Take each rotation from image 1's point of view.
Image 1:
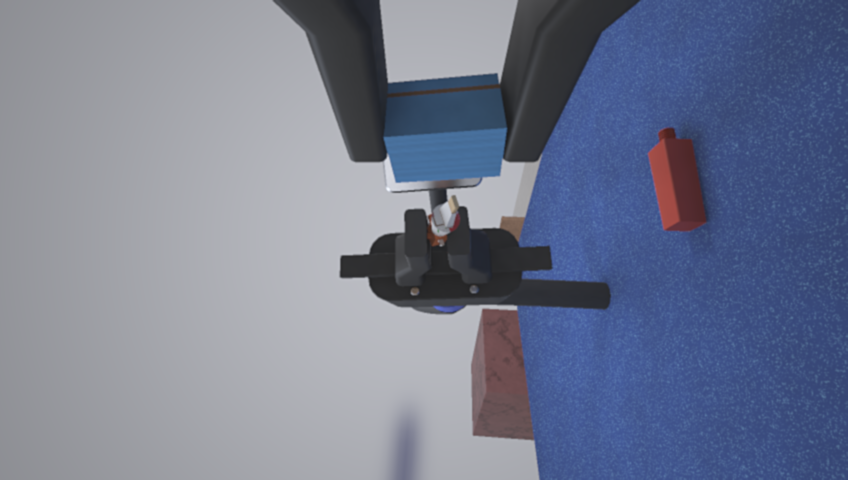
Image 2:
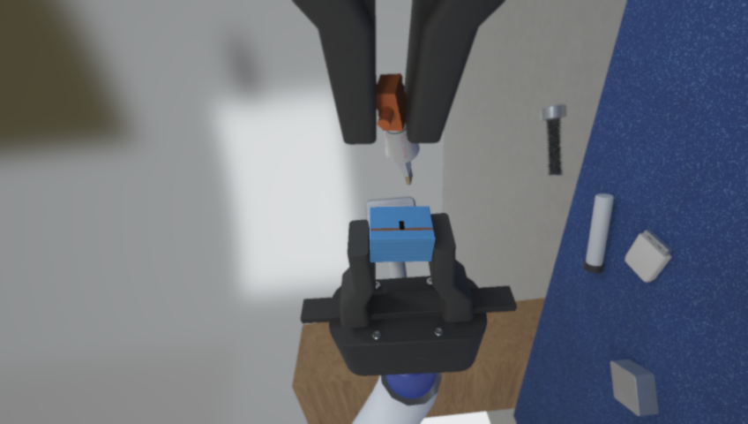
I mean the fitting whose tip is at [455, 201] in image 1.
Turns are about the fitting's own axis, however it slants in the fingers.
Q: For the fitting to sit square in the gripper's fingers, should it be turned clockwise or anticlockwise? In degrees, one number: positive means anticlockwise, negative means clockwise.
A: -15.3

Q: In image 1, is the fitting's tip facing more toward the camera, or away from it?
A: Toward
